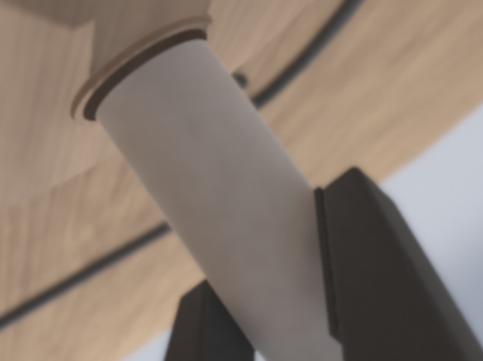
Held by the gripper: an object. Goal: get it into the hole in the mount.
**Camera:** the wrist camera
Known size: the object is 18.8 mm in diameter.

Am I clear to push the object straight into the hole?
Yes. It's lined up and straight, so slide it straight in.
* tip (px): (152, 82)
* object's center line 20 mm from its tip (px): (235, 198)
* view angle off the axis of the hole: 73.6 degrees
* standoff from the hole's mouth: 1.2 mm
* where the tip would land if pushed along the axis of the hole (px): (147, 75)
